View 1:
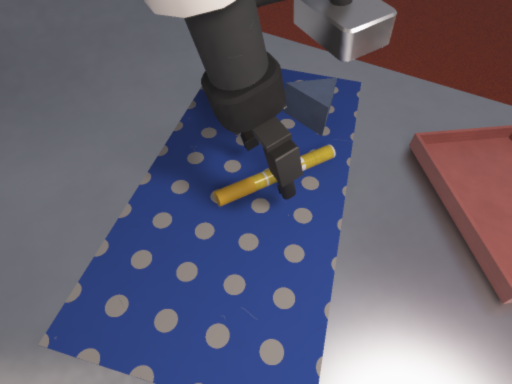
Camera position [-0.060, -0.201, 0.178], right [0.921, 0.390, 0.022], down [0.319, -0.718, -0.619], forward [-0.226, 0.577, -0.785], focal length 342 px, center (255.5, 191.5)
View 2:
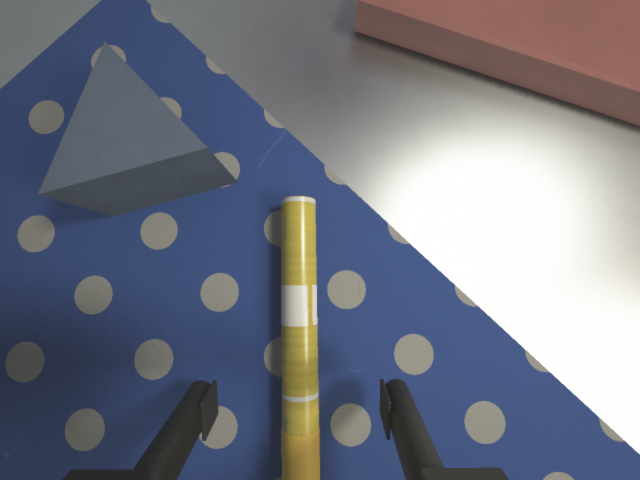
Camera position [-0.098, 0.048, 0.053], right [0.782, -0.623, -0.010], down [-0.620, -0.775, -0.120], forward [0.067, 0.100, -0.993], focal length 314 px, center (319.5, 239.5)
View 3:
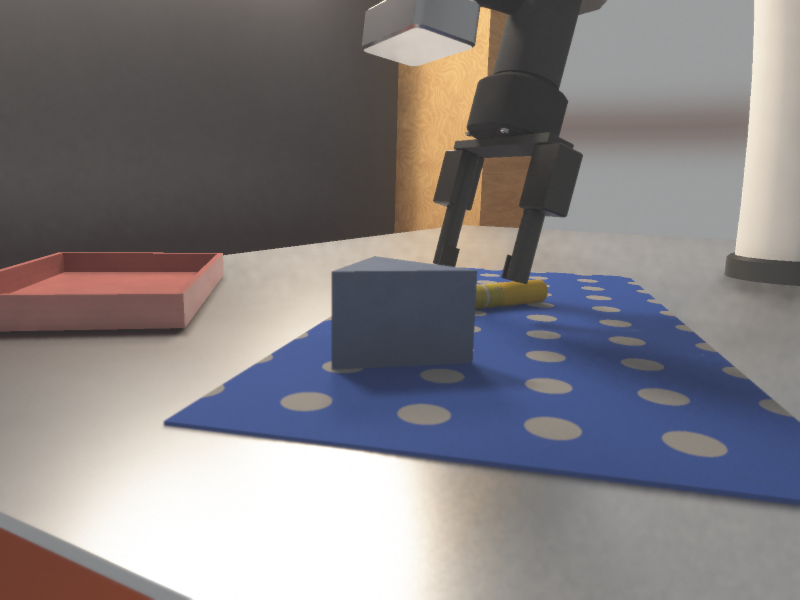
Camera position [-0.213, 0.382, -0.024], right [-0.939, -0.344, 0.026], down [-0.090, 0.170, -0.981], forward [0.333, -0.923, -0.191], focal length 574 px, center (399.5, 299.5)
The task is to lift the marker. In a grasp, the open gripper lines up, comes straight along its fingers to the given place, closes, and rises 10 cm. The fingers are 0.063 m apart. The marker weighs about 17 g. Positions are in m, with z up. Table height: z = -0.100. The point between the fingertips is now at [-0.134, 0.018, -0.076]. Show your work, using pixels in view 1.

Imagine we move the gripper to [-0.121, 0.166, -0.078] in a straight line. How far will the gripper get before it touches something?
Path of the gripper's tip: [268, 167] to [321, 92]
Height above the table: 0.024 m to 0.022 m
After 0.087 m, a finger hits the triangular block at [289, 97].
Answer: About 0.087 m
